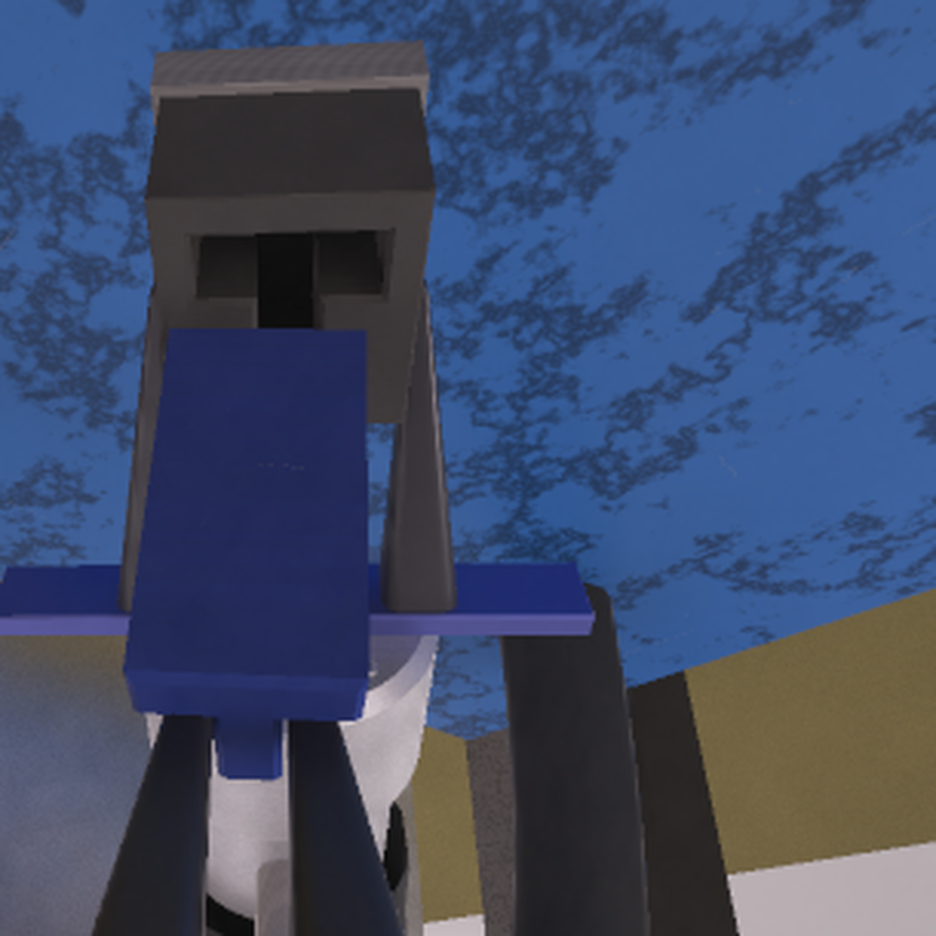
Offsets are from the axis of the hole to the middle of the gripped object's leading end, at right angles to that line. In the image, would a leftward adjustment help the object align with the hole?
No
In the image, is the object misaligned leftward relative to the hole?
Yes
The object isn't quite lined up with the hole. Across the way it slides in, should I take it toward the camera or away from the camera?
toward
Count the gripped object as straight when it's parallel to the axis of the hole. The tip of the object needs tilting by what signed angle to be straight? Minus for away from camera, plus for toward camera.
-5°
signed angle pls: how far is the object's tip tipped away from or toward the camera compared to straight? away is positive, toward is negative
-5°
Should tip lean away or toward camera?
away
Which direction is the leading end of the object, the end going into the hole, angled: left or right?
right
